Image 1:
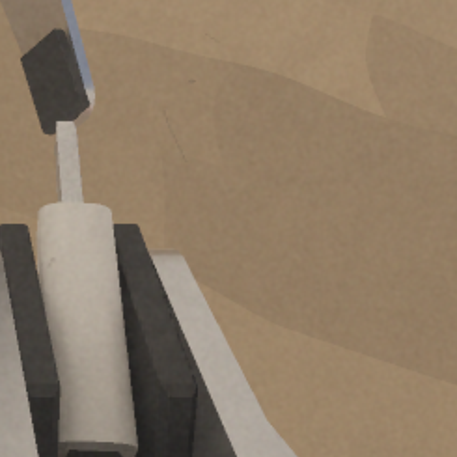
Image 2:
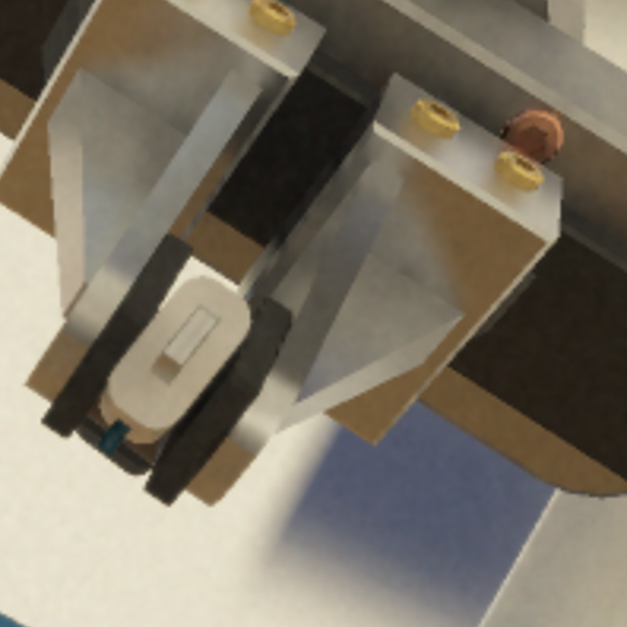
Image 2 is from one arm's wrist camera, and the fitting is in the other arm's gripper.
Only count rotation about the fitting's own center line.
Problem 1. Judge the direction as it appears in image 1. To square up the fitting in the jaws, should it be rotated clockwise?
Yes

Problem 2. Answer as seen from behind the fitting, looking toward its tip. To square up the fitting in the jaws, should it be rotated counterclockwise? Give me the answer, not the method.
No
